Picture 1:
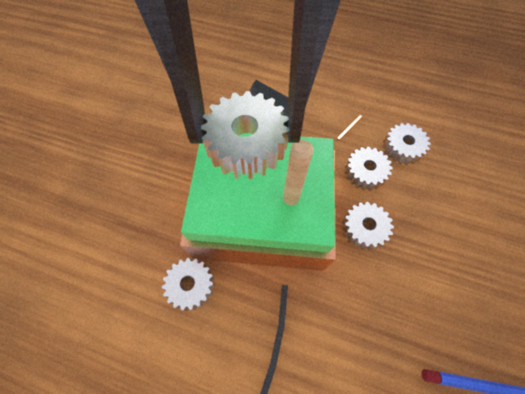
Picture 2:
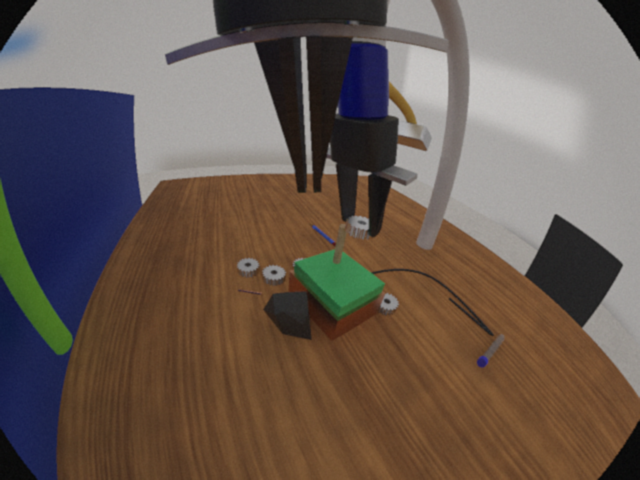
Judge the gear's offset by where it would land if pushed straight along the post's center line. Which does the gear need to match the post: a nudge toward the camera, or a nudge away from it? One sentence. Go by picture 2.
It needs a nudge away from the camera.

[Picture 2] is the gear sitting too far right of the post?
yes

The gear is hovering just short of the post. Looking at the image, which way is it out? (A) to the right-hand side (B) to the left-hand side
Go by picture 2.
A
